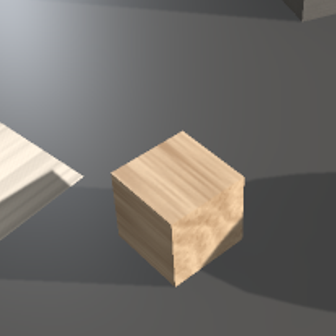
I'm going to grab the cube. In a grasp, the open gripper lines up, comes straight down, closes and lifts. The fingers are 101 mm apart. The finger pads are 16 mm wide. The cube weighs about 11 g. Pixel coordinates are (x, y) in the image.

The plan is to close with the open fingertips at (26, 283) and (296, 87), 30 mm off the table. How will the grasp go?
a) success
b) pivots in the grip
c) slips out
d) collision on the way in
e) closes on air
e
